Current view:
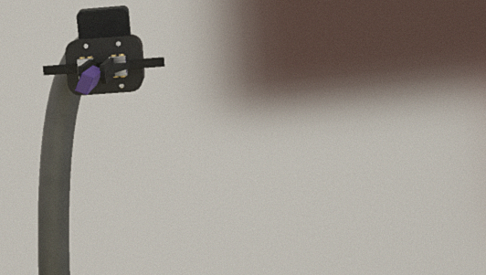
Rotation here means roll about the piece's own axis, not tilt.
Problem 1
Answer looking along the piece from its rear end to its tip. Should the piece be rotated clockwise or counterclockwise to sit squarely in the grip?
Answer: clockwise

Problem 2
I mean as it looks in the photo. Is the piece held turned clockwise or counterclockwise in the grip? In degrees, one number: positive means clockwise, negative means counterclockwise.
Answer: 27
